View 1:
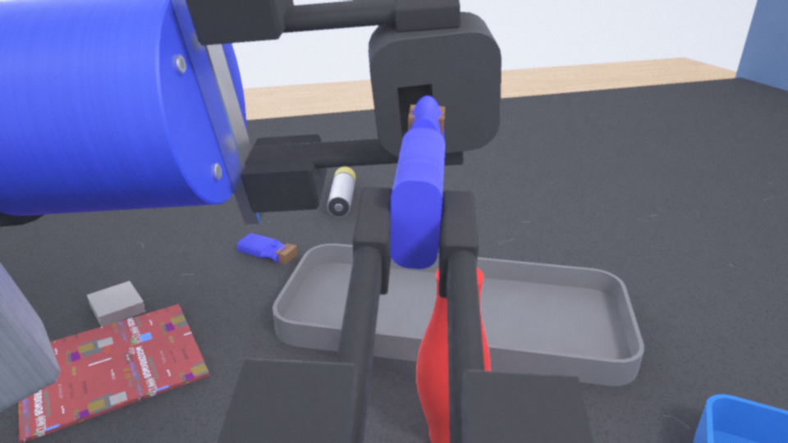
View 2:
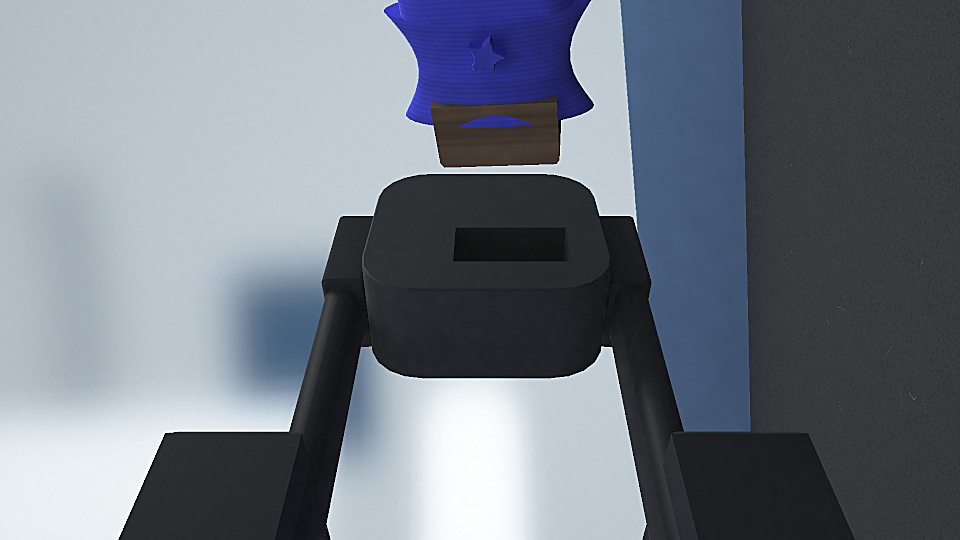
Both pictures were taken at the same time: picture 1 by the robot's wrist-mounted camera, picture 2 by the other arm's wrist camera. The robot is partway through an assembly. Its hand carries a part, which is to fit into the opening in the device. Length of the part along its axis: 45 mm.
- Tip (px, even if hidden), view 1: [426, 133]
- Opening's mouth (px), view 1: [416, 113]
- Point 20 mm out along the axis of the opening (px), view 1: [424, 149]
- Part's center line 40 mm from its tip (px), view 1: [416, 213]
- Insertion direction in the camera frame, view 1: [-0.07, -0.62, 0.78]
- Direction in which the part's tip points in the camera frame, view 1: [0.09, -0.54, 0.84]
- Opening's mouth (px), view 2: [511, 243]
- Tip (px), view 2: [502, 149]
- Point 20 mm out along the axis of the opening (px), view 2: [514, 115]
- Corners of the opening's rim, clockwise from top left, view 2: [455, 227], [565, 227], [572, 261], [453, 261]
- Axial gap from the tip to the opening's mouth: 14.6 mm
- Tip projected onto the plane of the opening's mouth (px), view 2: [501, 239]
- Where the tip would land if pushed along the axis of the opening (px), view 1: [420, 108]

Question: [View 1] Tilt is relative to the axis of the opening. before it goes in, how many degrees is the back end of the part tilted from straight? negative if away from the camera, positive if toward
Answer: +7°

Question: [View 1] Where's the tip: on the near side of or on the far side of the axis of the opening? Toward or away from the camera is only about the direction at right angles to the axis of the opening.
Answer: Near side

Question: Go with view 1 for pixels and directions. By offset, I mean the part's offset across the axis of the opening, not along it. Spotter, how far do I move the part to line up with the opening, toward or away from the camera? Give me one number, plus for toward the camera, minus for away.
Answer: -1.3 mm

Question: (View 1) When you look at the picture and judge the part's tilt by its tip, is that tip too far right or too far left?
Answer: The tip is too far right.

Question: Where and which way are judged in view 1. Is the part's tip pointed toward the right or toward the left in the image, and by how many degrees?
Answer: Toward the right, 8°

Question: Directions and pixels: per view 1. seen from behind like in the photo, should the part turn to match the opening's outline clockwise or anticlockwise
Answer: anticlockwise

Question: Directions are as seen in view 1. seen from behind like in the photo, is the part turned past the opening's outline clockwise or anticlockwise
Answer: clockwise
